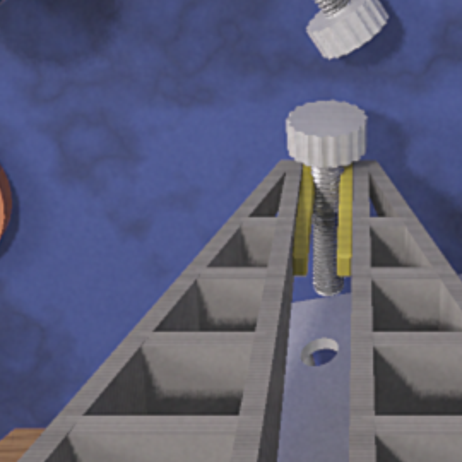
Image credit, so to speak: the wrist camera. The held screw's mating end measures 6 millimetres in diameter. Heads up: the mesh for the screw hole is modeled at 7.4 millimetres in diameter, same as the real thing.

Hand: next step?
Tilt the held screw's rear end 11.2° left and 3.2° away from the camera, pivoting on its tip. Move the held screw 5 mm left and 5 mm towards the camera. Then slide it straight in.
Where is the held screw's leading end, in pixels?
[329, 286]
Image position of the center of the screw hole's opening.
[319, 352]
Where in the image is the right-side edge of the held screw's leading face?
[343, 284]
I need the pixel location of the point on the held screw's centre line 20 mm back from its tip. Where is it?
[327, 195]
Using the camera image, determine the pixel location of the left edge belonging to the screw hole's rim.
[300, 358]
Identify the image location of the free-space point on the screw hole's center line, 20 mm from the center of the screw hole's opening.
[295, 262]
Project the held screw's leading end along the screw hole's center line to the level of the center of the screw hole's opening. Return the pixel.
[339, 329]
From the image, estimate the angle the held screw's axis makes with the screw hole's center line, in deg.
11.7
